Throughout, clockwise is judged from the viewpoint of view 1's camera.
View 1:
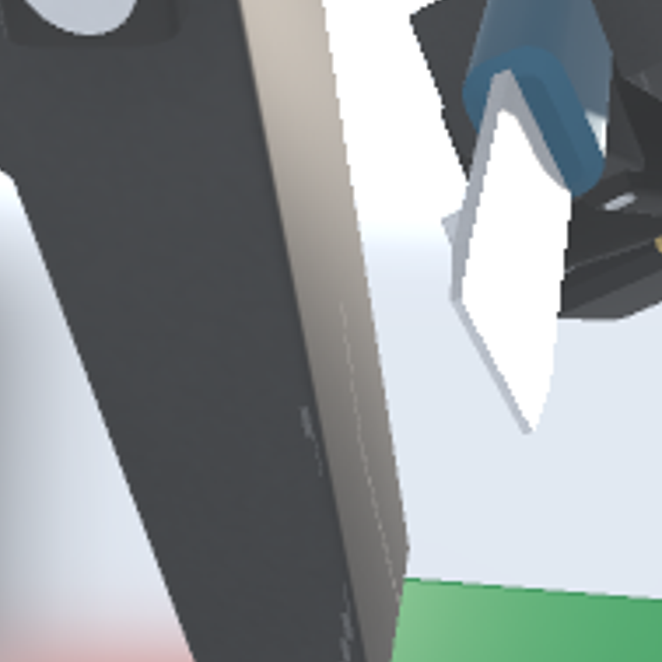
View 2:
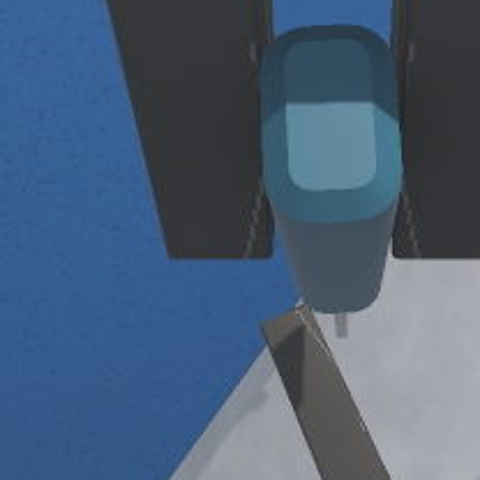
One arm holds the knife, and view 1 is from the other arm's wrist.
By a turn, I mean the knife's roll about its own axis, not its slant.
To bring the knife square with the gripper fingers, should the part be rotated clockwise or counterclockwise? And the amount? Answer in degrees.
Counterclockwise, 3 degrees

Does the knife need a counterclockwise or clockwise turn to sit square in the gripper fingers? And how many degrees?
Counterclockwise, 3 degrees
